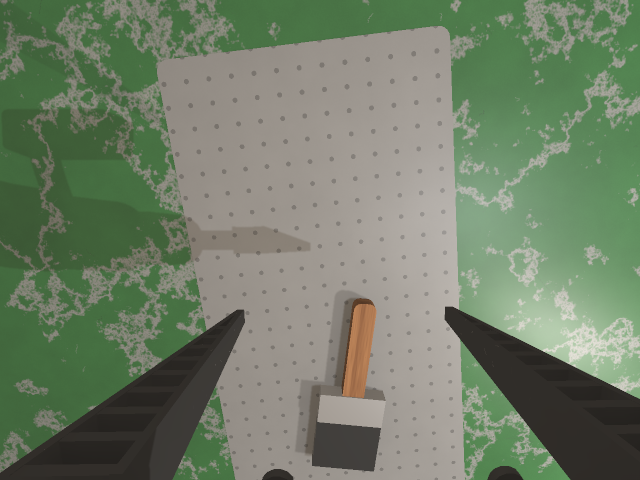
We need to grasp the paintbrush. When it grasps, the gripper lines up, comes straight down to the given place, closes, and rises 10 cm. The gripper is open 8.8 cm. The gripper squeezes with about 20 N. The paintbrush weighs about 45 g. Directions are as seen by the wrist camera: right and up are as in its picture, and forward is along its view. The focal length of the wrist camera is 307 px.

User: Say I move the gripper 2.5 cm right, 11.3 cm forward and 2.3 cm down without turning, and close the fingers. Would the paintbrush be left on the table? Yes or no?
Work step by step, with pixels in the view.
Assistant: Open fingertips: (309, 309) and (418, 308)
Their height above the table: 0.7 cm
Way in: clear.
The fingers overlap it by 0.5 cm from their tips.
Width at the pads: 1.8 cm
Once gripped, the pads press on it head-on.
Weight: about 45 g
Center of mass: (351, 402), 8.6 cm horizontally from the middle of where it's gripped
The pads can hold that.
Answer: No

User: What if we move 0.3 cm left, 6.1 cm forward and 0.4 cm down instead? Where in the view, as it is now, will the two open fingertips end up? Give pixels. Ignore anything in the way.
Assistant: (262, 299) and (400, 297)

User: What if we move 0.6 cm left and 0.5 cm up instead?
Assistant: (230, 305) and (431, 302)

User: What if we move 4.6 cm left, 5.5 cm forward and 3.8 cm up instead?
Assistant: (191, 232) and (333, 229)

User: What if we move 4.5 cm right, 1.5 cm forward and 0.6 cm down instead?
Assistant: (345, 321) and (525, 318)

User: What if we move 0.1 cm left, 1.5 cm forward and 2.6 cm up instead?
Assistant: (249, 255) and (429, 253)

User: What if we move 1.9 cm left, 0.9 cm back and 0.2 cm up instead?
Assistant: (194, 316) and (408, 313)

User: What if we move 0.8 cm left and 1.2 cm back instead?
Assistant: (218, 323) and (438, 320)

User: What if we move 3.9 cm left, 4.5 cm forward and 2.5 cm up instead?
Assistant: (197, 253) and (347, 251)
